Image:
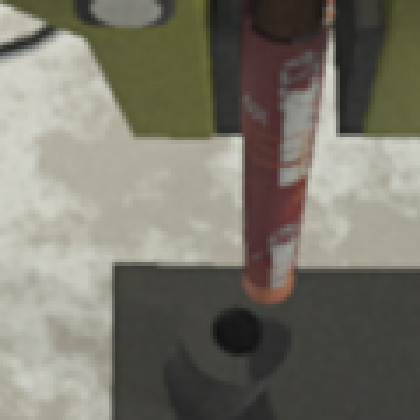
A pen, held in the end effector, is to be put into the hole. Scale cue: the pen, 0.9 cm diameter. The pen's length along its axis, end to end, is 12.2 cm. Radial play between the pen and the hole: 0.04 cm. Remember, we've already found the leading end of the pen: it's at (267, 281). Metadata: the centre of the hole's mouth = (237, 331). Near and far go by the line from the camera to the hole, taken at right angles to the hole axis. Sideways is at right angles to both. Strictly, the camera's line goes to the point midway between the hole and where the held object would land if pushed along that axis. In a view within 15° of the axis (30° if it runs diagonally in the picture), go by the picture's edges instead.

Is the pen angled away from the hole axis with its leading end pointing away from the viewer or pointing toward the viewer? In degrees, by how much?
Away, 9°
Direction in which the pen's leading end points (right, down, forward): [0.00, 0.47, 0.88]
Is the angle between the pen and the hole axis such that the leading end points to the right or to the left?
Right
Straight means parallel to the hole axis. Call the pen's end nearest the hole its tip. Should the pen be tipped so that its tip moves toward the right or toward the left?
Its tip should move toward the left.
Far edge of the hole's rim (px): (249, 310)
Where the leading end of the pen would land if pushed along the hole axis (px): (257, 299)
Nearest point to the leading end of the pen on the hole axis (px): (246, 315)
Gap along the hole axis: 10.4 mm
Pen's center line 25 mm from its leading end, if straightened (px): (296, 230)
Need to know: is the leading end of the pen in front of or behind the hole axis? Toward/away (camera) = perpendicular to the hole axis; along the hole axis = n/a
Behind
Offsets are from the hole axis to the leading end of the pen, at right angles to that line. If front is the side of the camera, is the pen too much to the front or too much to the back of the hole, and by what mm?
Too much to the back, 7.7 mm.
